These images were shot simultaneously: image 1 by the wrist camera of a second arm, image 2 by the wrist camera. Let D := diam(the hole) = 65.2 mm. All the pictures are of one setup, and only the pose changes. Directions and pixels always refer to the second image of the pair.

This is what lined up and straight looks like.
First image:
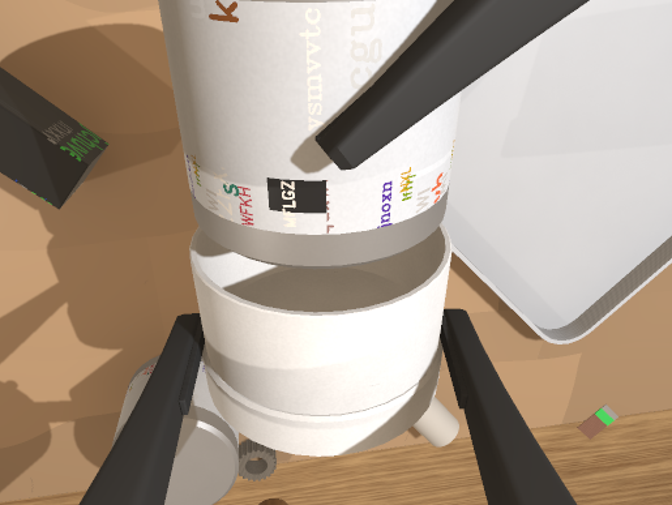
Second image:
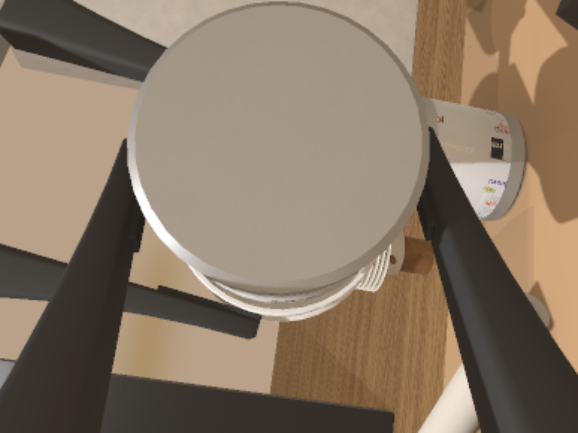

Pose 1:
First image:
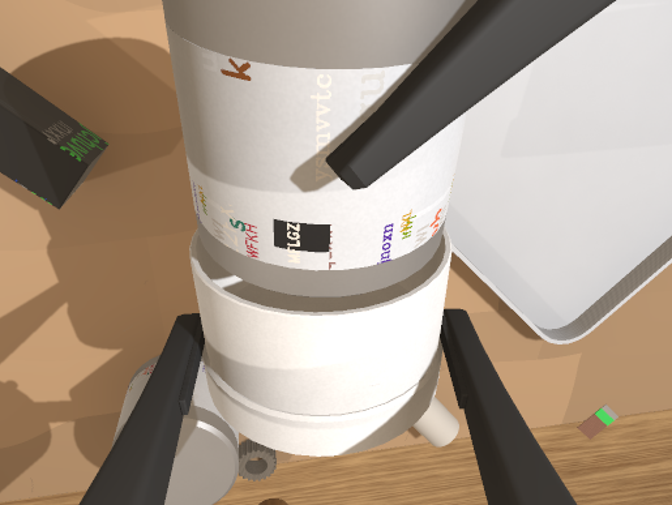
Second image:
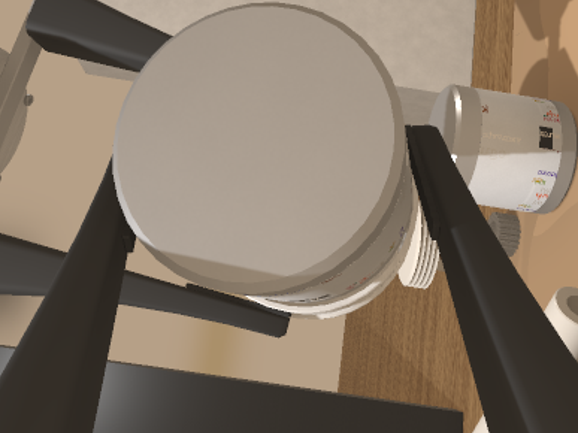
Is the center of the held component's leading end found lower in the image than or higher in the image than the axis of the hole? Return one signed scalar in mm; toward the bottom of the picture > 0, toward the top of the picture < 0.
+0.3

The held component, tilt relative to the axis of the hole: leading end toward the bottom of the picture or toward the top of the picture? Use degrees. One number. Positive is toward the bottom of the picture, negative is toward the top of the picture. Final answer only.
0

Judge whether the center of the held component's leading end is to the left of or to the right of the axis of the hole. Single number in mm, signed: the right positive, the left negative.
+0.7

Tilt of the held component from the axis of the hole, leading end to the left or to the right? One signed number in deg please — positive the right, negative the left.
+6

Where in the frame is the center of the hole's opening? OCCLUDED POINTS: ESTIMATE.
(304, 195)

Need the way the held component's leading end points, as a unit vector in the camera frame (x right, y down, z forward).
[0.20, 0.29, 0.94]
